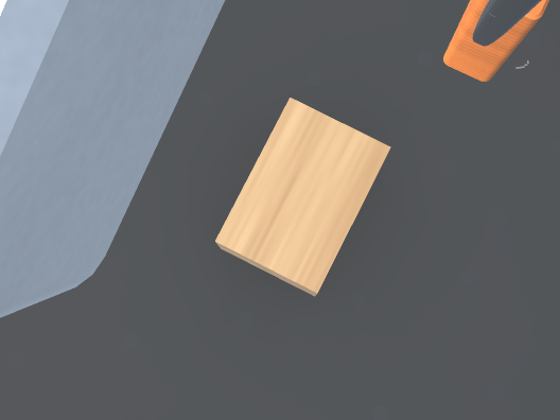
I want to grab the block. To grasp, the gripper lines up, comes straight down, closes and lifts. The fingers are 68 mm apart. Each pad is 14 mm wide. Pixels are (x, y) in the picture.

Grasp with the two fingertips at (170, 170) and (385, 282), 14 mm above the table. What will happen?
It's held firmly, and lifts cleanly.
